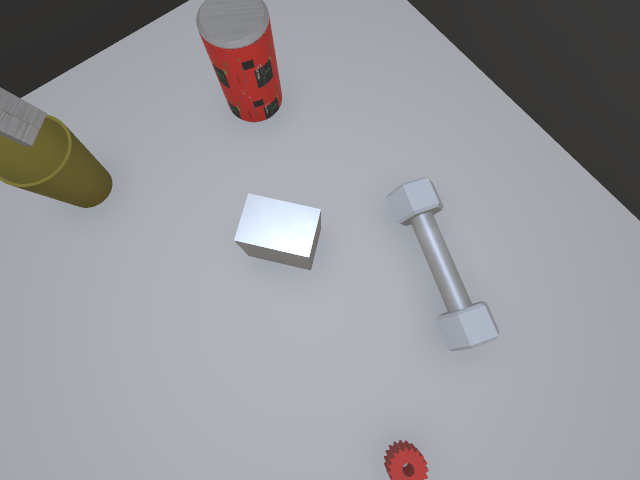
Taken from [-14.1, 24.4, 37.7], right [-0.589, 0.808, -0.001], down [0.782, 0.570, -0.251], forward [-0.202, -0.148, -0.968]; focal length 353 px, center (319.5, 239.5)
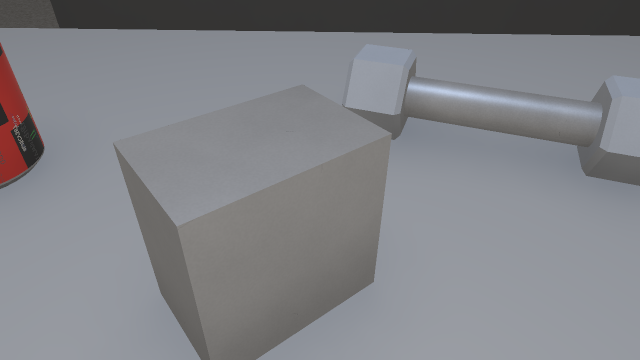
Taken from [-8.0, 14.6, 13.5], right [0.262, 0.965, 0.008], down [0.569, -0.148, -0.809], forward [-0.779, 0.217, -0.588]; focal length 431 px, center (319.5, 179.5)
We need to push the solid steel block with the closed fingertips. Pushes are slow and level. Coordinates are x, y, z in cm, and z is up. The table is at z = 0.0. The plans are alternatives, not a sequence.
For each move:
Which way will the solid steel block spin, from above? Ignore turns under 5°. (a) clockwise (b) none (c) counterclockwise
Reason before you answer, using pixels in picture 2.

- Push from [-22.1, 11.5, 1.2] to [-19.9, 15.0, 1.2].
Center of mass: [263, 222]
Path: [152, 238] to [246, 261]
The line of the push goes through the center of mass.
The fingertip meets that side 35° from head-on, so it slides along it, and the force ends up right of the center of mass.
That turns it counterclockwise.
Answer: c

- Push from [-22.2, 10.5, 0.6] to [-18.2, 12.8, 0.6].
Center of mass: [263, 222]
Path: [130, 253] to [192, 321]
Looking along the push, its line passes 3.1 cm right of the center of mass.
Pushing on the right turns it counterclockwise.
Answer: c
